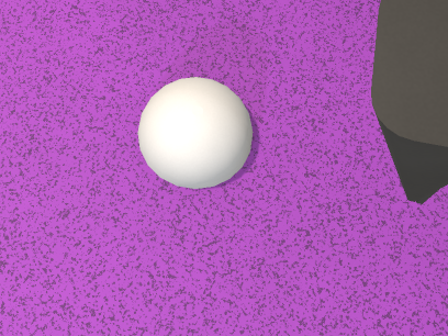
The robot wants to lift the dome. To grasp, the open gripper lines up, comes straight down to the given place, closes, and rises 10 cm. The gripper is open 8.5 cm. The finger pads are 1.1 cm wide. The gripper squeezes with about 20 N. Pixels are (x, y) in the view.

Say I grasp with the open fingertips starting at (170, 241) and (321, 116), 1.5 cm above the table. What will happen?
The fingers miss it, and close on air.
